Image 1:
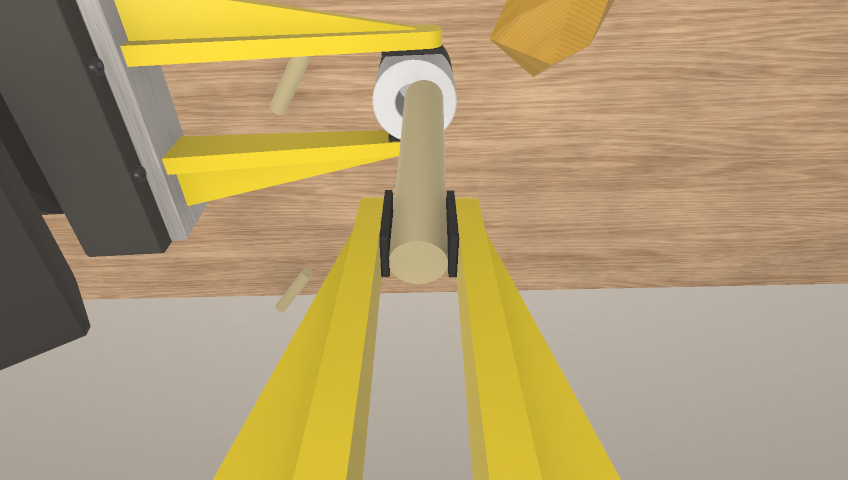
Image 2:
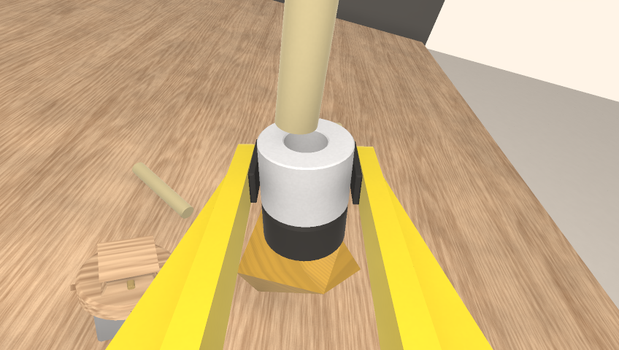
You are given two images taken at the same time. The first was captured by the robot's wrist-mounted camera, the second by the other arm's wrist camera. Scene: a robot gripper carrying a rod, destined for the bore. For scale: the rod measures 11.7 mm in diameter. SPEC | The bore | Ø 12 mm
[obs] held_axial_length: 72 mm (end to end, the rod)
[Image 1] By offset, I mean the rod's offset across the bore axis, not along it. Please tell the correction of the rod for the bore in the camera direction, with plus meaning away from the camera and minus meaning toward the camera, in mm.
+2.8 mm
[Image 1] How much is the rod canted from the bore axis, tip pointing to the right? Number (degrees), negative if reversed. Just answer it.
1.0
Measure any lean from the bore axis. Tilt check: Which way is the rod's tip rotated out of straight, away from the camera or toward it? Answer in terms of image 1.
The tip is rotated 6.3° toward the camera.
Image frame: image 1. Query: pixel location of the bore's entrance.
(414, 103)
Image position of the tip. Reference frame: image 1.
(423, 98)
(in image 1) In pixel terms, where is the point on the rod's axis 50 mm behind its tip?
(420, 197)
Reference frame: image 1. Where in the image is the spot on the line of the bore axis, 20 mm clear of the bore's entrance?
(413, 128)
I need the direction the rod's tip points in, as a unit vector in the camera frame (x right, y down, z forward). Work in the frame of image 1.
[0.01, -0.66, 0.75]
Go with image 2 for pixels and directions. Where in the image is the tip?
(296, 122)
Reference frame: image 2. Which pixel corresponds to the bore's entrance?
(306, 139)
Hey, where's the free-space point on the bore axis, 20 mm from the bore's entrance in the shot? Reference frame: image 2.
(307, 67)
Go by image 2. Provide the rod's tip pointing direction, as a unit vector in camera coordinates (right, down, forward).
[-0.13, 0.77, 0.62]
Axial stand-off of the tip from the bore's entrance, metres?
0.0035 m
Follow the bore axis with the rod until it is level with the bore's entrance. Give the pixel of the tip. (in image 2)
(296, 133)
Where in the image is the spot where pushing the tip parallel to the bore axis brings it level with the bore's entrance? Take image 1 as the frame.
(423, 94)
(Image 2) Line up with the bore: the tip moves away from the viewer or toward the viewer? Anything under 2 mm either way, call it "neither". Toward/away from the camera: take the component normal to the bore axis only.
toward
